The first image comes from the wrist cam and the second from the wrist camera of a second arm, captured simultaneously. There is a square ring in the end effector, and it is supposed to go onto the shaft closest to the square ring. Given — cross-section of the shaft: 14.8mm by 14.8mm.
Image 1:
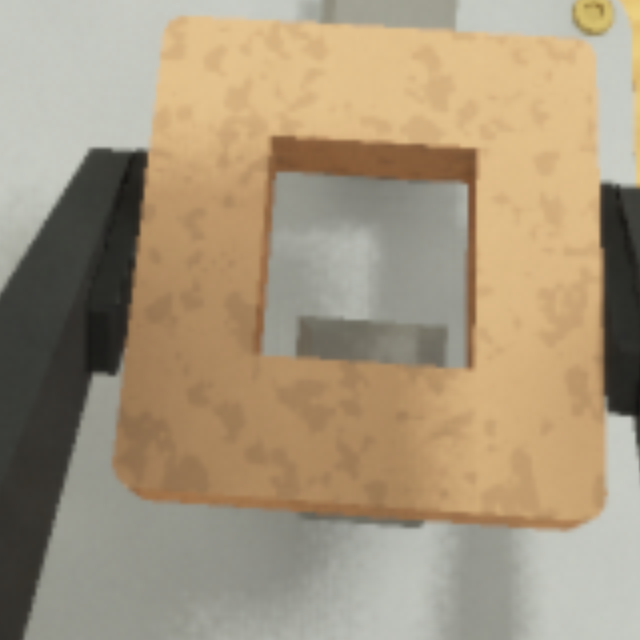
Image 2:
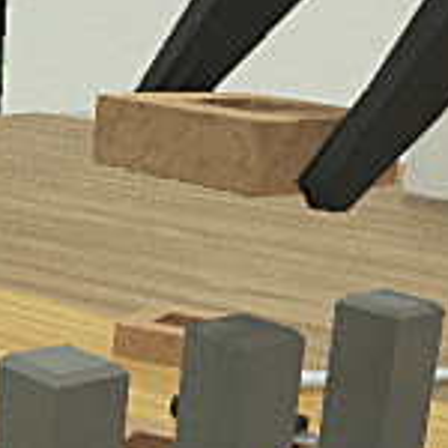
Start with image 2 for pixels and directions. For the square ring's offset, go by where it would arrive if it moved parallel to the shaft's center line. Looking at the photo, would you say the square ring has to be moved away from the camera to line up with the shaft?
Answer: Yes
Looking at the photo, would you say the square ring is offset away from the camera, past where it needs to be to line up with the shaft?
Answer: No
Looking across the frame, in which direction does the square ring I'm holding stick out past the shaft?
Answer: To the left.
